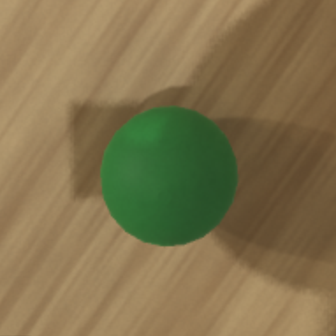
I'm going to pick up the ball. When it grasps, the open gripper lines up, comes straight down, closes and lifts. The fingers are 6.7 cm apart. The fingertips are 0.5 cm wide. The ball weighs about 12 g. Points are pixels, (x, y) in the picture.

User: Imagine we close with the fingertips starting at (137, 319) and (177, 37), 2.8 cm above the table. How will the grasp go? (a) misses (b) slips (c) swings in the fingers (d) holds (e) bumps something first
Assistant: b
